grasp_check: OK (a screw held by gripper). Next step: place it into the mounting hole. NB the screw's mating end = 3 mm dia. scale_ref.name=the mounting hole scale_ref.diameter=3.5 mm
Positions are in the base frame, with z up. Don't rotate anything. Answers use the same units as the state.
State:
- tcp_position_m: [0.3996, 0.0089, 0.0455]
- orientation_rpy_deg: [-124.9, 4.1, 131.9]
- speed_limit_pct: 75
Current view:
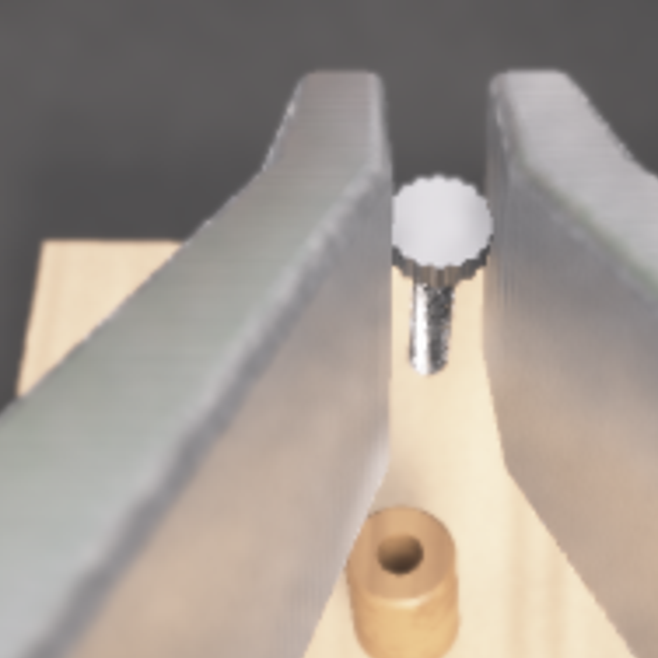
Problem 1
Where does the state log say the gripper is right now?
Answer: [0.3996, 0.0089, 0.0455]
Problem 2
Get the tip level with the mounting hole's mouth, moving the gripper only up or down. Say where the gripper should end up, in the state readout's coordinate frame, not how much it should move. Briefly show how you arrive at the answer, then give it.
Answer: Now at [0.3996, 0.0089, 0.0455]
Move by [0.0000, 0.0000, -0.0123]
x: 0.3996 + 0.0000 = 0.3996
y: 0.0089 + 0.0000 = 0.0089
z: 0.0455 - 0.0123 = 0.0332
=> [0.3996, 0.0089, 0.0332]
